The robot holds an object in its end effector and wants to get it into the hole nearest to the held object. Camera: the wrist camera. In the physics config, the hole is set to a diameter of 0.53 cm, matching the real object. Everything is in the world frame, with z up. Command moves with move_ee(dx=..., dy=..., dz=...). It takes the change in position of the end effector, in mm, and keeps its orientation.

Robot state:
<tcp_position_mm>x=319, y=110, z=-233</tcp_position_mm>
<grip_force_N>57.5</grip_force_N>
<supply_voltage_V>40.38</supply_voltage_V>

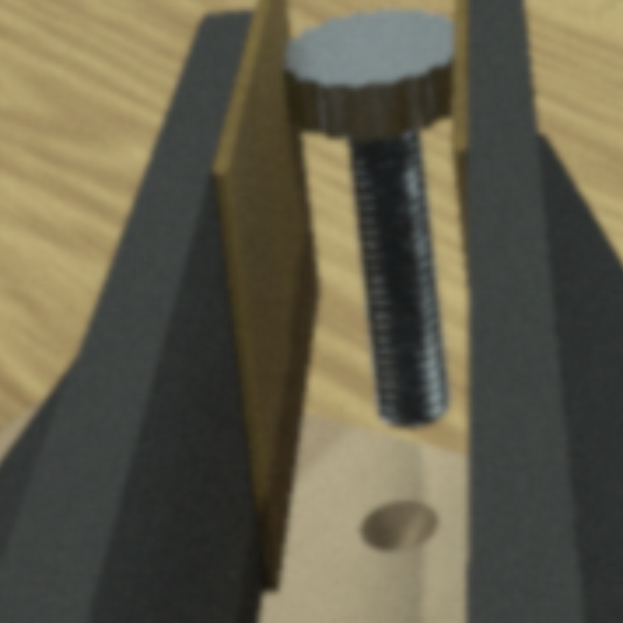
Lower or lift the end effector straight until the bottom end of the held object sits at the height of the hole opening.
move_ee(dx=0, dy=0, dz=-9)
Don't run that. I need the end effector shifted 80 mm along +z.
move_ee(dx=0, dy=0, dz=80)
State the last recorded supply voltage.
40.38 V
